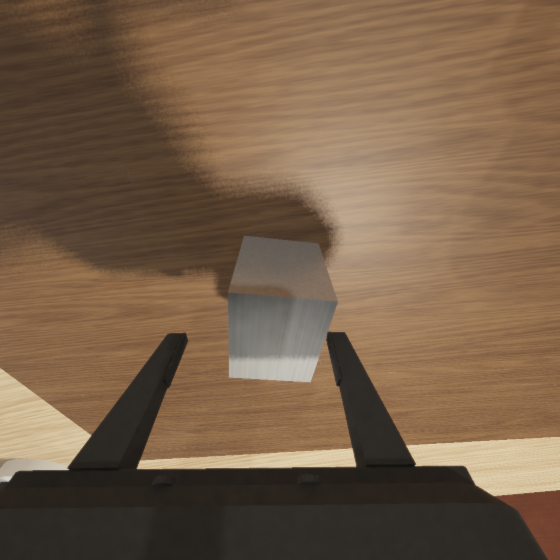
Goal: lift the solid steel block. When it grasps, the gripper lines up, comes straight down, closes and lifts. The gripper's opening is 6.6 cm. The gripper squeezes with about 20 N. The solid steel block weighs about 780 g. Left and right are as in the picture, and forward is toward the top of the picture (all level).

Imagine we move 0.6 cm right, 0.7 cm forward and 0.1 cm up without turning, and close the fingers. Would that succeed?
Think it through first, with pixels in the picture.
Open fingertips: (196, 327) and (343, 326)
Their height above the table: 4.0 cm
Way in: clear.
The fingers overlap it by 0.9 cm from their tips.
Width at the pads: 4.0 cm
Once gripped, the pads press on it about 5° from head-on.
Weight: about 780 g
Center of mass: (276, 306), 0.2 cm horizontally from the middle of where it's gripped
The pads can hold that.
Answer: Yes.

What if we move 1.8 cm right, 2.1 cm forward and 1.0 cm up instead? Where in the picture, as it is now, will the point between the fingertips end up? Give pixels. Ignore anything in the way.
(299, 318)

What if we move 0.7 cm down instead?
(258, 325)

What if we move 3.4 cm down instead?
(261, 292)

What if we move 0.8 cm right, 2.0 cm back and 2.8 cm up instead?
(273, 417)

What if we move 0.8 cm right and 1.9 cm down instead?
(273, 309)

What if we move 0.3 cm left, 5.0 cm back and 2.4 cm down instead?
(259, 358)
